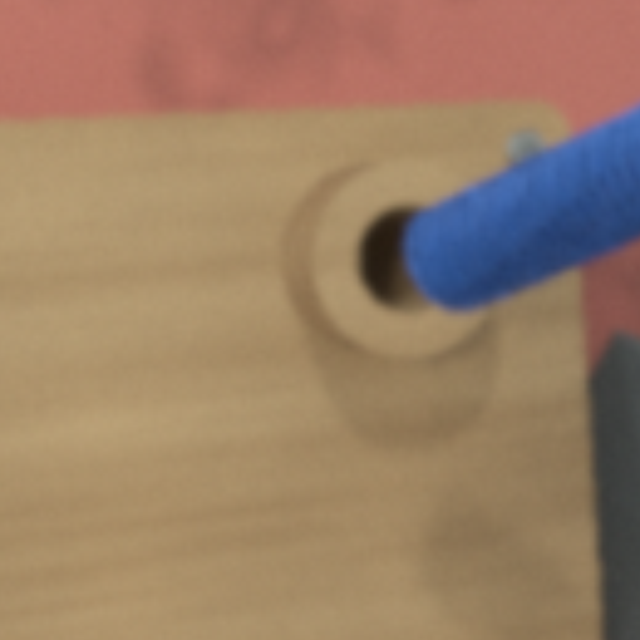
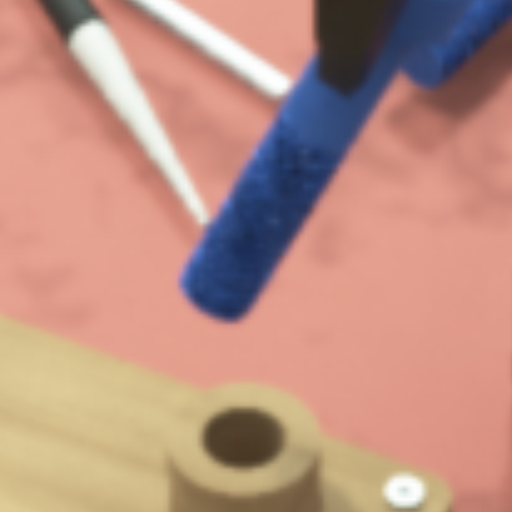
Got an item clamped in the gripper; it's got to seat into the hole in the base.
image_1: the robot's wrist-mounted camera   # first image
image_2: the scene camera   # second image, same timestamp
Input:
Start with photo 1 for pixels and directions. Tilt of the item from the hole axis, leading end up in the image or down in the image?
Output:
down

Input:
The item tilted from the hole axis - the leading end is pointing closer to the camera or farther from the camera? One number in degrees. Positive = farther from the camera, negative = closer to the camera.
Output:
-20.6

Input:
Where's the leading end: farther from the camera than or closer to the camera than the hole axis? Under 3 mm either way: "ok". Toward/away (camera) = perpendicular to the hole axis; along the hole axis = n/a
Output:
closer

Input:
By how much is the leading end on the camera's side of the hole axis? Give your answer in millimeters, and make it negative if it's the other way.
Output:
3.9
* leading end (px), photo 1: (448, 260)
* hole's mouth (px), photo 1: (409, 258)
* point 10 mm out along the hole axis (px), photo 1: (444, 260)
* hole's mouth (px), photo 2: (243, 437)
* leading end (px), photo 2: (213, 295)
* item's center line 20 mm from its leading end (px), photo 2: (286, 177)
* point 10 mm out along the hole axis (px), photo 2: (241, 379)
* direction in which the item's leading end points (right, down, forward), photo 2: [-0.41, 0.79, 0.45]
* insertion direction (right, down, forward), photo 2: [0.05, 0.83, 0.55]
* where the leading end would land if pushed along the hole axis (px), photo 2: (217, 425)
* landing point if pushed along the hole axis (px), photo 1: (370, 257)
